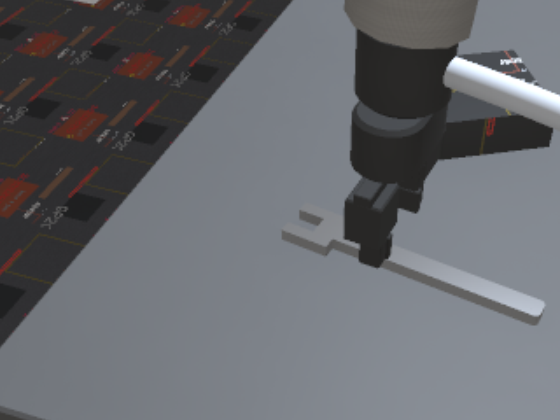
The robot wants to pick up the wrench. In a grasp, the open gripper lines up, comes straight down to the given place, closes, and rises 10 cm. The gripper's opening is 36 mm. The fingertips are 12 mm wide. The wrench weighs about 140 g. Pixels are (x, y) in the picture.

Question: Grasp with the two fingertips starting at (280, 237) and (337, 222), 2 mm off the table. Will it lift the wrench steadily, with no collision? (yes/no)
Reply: no
